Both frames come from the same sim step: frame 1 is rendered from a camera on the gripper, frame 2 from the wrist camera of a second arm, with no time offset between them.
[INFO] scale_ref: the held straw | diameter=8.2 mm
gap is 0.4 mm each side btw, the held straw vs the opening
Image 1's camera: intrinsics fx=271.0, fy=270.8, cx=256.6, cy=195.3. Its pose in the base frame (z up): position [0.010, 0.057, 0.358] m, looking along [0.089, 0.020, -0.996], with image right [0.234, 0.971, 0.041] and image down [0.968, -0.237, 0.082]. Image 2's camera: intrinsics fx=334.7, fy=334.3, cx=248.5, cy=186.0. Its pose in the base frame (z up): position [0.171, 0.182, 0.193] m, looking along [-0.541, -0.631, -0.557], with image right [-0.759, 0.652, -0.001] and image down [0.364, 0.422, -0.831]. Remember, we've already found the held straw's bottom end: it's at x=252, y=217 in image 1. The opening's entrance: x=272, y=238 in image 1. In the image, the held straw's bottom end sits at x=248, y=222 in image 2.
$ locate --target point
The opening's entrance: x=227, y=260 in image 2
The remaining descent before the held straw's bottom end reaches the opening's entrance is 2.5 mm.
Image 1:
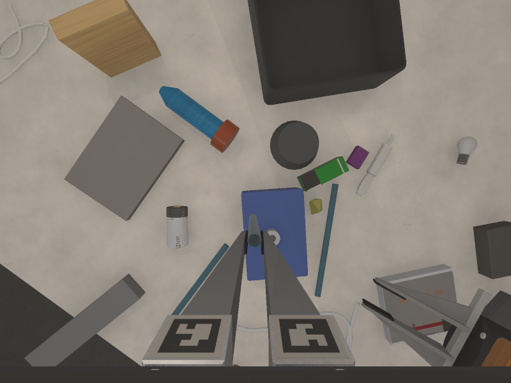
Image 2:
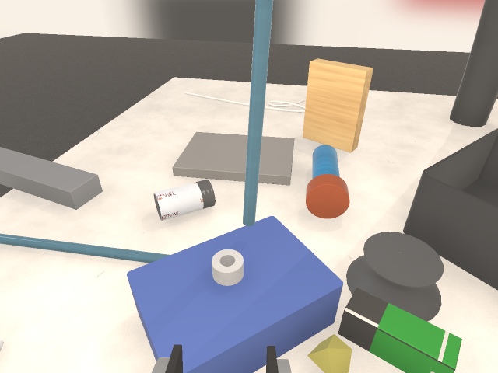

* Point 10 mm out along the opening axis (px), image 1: x=272, y=240
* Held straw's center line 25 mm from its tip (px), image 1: x=253, y=219
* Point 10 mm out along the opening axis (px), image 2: x=226, y=248
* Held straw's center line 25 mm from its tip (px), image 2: x=251, y=190
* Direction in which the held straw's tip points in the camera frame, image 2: [-0.06, 0.86, 0.51]
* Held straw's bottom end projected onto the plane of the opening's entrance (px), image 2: x=248, y=225
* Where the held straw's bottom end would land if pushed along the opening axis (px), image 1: x=252, y=217
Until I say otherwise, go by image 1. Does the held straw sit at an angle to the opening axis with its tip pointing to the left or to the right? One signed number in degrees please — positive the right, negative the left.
1
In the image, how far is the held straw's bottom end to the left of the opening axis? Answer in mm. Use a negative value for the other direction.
22.4
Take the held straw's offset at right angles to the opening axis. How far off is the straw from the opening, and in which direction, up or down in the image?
25.4 mm up
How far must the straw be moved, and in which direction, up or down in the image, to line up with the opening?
25.4 mm down
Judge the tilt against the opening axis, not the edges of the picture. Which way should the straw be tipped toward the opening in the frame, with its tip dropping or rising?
rising
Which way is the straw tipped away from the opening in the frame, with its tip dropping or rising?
dropping
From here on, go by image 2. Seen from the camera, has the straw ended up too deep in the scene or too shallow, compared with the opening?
Too deep
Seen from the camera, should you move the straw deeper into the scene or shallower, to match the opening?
Shallower
